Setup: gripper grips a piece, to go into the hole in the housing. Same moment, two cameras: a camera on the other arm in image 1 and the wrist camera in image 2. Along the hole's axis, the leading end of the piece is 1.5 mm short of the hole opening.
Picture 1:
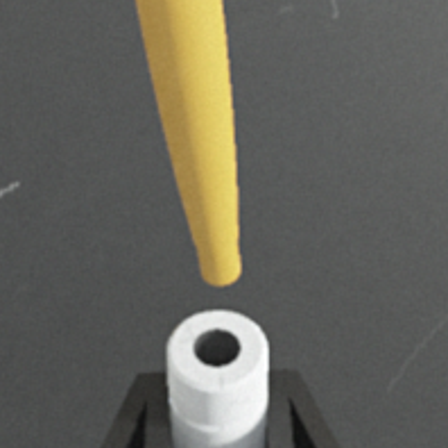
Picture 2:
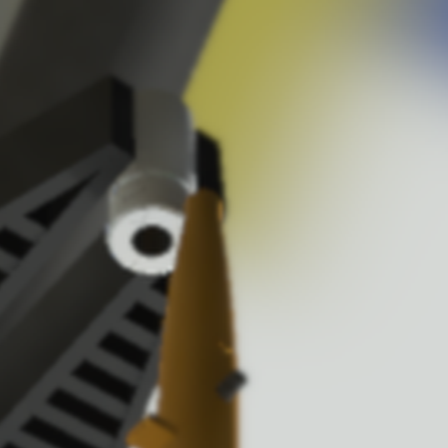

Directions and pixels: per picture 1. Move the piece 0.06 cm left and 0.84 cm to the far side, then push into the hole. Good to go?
No. That move goes the wrong way. Tilt the piece's back end 6° right and 5° to the near side, pivoting on its tip. Shift the piece 0.06 cm left and 0.84 cm to the near side. Then push it straight in.
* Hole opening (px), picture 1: x=216, y=347
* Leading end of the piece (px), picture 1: x=221, y=272
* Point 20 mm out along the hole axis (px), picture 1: x=213, y=198
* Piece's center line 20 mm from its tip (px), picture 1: x=196, y=113
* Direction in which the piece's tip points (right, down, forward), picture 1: [0.11, 0.84, 0.53]
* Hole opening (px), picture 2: x=152, y=241
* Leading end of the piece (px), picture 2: x=203, y=204
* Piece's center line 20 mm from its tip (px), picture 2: x=200, y=309
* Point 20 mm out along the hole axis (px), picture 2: x=151, y=367
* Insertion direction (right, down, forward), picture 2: [-0.02, -0.55, 0.83]
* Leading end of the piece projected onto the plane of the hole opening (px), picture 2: x=202, y=196
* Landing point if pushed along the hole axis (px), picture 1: x=221, y=282
